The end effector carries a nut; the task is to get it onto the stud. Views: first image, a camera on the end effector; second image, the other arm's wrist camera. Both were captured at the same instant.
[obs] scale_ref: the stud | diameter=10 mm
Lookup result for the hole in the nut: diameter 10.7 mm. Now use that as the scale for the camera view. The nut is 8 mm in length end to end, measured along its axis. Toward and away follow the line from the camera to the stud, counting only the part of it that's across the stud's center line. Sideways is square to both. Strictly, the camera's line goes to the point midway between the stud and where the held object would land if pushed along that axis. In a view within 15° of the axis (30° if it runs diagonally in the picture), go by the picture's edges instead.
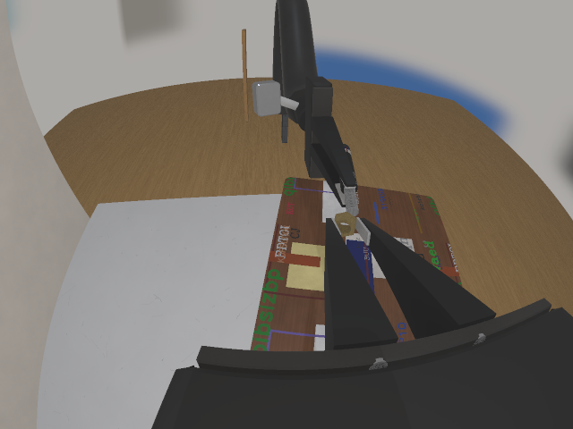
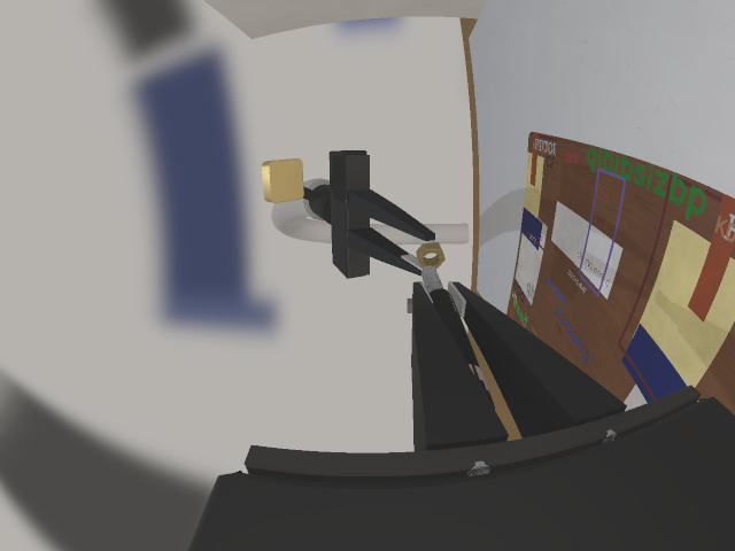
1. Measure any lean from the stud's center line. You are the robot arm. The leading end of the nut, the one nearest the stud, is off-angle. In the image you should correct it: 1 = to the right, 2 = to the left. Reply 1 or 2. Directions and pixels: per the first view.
2
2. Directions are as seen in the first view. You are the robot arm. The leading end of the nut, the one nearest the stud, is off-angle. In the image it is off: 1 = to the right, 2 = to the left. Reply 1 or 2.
1
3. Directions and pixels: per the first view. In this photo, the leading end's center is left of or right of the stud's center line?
left
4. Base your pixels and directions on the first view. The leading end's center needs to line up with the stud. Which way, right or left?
right
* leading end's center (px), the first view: (345, 220)
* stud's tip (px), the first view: (352, 212)
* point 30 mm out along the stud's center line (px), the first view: (355, 241)
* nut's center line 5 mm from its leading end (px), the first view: (344, 225)
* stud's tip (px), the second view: (428, 272)
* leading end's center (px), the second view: (431, 259)
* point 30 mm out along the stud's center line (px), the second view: (421, 252)
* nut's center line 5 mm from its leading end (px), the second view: (430, 255)
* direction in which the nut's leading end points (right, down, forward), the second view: [-0.03, 0.64, -0.77]
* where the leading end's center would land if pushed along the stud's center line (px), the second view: (433, 264)
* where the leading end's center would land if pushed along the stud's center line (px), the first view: (344, 214)
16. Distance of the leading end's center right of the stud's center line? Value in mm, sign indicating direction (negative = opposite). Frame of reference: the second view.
4.5
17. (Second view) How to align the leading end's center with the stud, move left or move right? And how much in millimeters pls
4.5 mm left
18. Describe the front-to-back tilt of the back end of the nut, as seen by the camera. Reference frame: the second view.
Leaning toward the camera
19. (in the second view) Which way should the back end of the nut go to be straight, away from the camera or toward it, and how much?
Away from the camera, 10 degrees.
